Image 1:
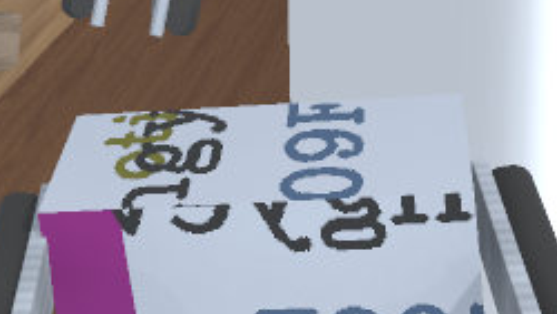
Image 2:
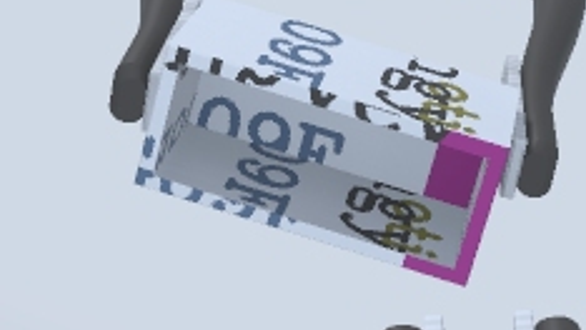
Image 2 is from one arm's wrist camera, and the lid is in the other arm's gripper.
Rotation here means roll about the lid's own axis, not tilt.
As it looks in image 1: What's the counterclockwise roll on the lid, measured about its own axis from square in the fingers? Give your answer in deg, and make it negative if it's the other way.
4
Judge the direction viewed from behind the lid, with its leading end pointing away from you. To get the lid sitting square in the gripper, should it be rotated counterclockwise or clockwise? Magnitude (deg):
4 degrees clockwise
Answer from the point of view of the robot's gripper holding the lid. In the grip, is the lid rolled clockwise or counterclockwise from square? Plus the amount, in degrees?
4 degrees counterclockwise
